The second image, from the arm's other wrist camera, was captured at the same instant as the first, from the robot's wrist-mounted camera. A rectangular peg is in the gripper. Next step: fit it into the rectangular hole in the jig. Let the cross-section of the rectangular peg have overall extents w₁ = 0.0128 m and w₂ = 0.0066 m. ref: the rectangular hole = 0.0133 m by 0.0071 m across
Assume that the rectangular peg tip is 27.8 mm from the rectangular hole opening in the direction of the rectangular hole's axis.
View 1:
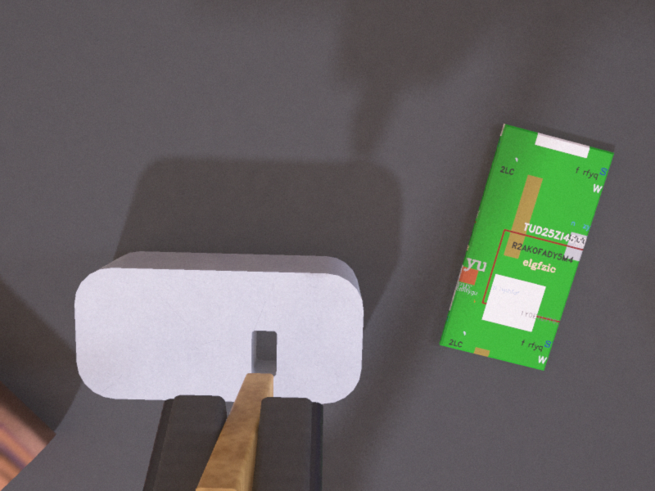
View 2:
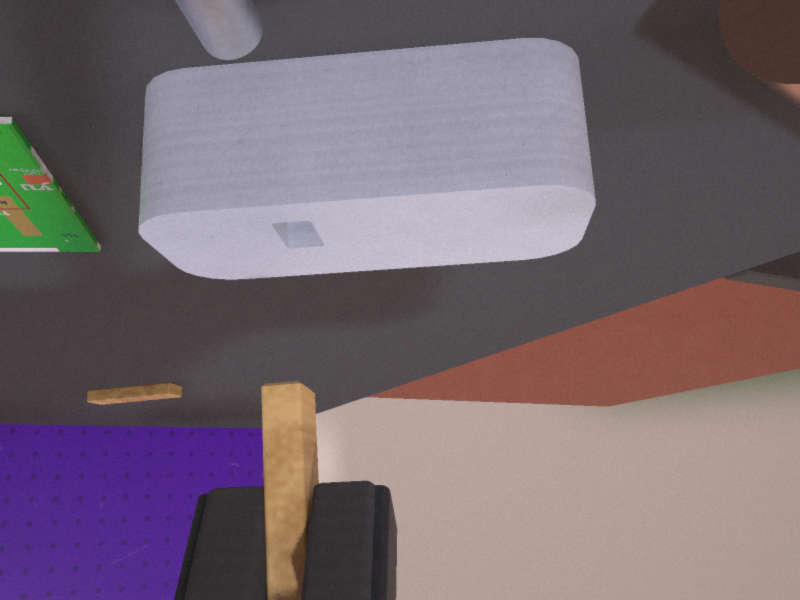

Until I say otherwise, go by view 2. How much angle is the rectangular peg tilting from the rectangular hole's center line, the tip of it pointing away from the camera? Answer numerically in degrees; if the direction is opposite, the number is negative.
0

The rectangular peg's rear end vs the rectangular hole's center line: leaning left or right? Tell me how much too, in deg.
Right, 2°

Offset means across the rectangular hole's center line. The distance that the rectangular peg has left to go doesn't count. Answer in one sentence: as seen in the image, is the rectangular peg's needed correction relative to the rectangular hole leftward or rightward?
Its needed correction is rightward.

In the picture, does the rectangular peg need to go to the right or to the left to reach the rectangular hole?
It needs to go to the right.

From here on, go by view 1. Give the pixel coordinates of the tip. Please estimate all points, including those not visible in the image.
(259, 398)

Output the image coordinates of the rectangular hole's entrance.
(264, 353)

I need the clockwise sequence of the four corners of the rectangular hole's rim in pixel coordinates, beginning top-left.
(251, 330), (277, 331), (276, 376), (251, 376)

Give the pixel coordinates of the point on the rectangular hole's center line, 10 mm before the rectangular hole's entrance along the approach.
(260, 366)

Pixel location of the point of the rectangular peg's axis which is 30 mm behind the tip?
(239, 459)

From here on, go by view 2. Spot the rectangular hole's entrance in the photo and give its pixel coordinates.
(298, 235)

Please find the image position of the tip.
(289, 387)

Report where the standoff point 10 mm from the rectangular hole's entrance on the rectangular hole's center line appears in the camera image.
(299, 288)

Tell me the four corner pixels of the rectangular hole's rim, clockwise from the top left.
(270, 223), (310, 220), (324, 246), (287, 248)

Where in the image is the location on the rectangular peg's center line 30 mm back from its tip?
(295, 574)

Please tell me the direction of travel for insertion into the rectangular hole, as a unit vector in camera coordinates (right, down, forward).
[-0.04, -0.96, 0.27]

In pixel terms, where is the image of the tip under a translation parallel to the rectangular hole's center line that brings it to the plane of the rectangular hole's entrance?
(288, 232)

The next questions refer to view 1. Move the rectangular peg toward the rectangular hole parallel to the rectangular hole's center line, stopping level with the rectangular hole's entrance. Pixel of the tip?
(269, 359)
